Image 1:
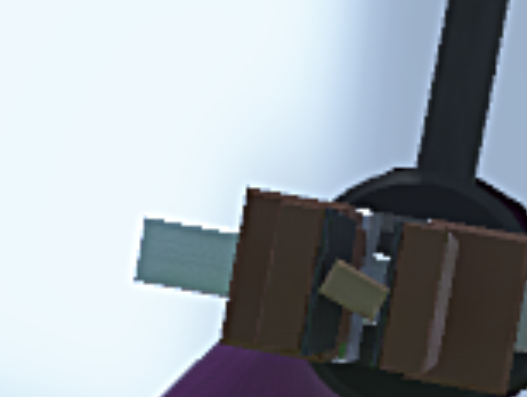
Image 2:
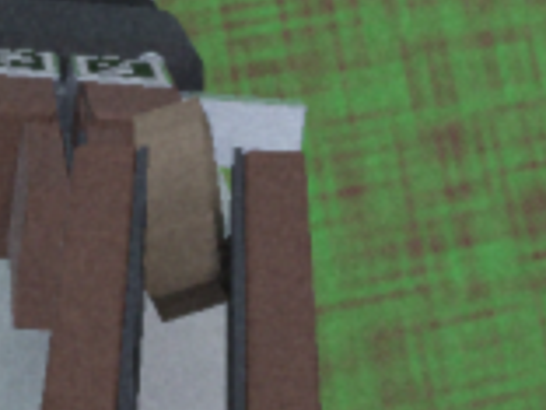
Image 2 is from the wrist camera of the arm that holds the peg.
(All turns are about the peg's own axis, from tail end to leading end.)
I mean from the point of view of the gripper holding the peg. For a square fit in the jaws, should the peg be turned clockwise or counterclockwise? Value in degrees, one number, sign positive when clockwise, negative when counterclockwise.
20.2
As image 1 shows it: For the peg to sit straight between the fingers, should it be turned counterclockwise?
yes
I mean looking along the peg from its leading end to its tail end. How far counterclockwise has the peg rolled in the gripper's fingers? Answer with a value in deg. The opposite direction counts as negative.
-20.2
